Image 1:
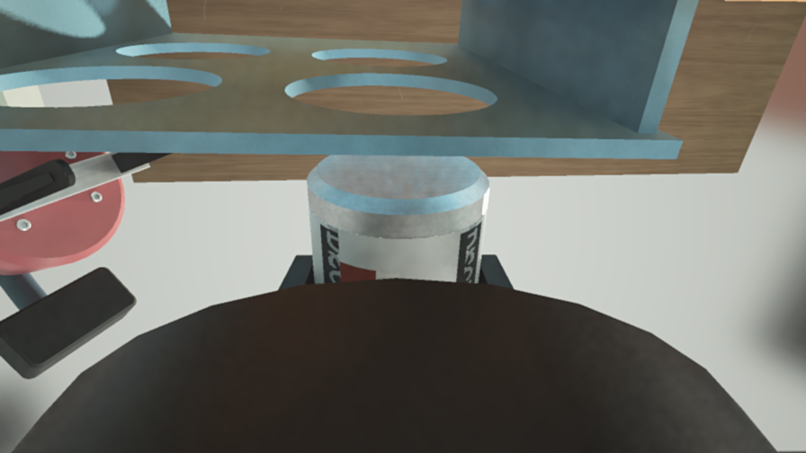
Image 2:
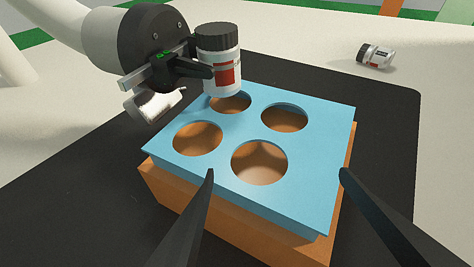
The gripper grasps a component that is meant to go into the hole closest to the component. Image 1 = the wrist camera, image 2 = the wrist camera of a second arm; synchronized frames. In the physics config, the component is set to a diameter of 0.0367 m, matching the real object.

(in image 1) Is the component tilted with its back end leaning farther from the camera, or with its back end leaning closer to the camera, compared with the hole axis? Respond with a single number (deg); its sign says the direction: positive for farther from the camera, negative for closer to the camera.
-1
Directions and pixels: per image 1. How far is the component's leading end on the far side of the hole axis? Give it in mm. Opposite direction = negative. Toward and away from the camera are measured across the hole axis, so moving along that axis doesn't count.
-8.6
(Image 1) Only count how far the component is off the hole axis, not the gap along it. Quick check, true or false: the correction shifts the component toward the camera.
False
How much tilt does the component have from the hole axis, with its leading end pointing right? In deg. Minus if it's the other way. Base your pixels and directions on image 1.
-1
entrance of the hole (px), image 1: (391, 104)
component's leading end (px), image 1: (398, 167)
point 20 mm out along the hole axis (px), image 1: (388, 192)
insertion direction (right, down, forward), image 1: [0.04, -0.88, -0.47]
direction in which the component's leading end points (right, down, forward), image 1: [0.02, -0.89, -0.45]
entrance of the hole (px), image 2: (230, 100)
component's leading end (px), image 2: (222, 88)
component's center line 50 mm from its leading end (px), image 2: (216, 35)
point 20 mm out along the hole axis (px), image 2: (229, 82)
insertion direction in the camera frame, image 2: [0.03, 0.71, 0.70]
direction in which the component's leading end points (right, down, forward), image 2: [0.04, 0.73, 0.68]
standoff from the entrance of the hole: 10.6 mm
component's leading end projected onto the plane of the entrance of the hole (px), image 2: (223, 97)
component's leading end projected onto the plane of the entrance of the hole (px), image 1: (400, 114)
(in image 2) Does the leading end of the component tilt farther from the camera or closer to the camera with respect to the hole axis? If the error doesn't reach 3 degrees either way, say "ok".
ok
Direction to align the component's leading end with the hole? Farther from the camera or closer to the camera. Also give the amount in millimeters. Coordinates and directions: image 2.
closer, 5.8 mm
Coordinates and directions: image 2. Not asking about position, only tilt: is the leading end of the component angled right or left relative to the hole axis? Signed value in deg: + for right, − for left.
0
